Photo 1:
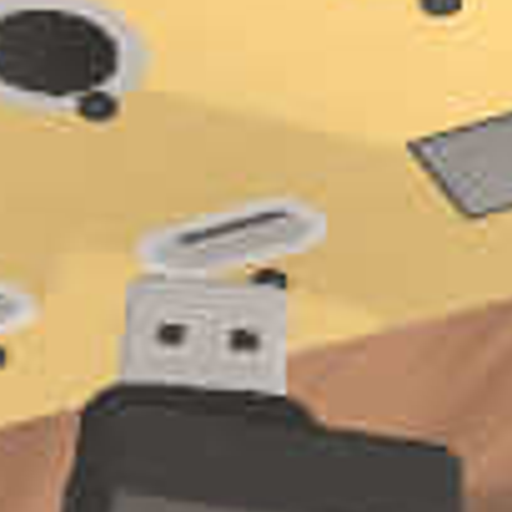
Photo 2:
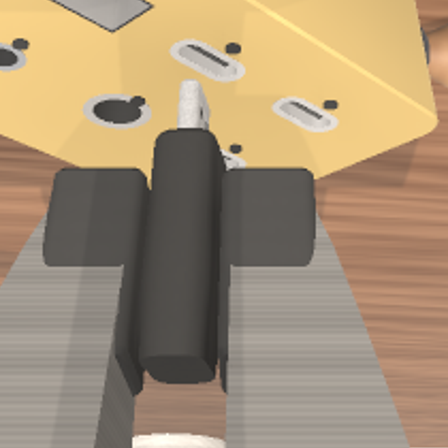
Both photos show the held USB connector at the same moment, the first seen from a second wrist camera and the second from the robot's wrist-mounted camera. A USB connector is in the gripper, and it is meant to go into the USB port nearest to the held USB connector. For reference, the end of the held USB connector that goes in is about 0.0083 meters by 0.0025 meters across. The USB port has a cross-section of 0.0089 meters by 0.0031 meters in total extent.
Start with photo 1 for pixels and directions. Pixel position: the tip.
(209, 289)
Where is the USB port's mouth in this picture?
(231, 239)
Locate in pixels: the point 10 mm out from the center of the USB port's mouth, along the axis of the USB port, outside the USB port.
(220, 418)
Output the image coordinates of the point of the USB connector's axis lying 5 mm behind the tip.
(202, 381)
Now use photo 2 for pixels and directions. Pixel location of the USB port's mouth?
(208, 61)
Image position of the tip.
(195, 95)
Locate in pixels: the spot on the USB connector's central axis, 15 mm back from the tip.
(187, 222)
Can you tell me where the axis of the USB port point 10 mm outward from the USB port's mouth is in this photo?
(204, 137)
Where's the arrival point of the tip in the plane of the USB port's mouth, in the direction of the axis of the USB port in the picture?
(197, 67)
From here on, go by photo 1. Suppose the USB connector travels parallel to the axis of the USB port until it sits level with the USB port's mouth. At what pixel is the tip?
(214, 221)
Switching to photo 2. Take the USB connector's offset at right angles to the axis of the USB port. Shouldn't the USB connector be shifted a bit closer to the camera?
Yes
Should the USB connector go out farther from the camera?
No
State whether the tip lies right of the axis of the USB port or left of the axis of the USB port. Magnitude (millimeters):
1 mm left
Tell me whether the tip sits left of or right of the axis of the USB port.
Left
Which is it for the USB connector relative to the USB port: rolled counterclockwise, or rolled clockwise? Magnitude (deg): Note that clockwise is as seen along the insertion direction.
36° clockwise
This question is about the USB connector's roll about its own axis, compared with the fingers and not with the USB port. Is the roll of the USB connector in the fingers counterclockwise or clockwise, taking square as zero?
Counterclockwise
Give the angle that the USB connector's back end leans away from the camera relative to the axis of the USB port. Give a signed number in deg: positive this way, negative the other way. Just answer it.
0
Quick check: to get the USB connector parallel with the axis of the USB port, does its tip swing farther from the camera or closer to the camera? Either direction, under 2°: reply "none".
none
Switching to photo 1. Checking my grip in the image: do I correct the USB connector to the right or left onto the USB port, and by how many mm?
Right, 1 mm
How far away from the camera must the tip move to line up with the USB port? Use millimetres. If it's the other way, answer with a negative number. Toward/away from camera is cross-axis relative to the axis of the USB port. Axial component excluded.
+2
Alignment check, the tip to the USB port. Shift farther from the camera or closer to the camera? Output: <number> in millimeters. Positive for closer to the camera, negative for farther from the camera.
-2
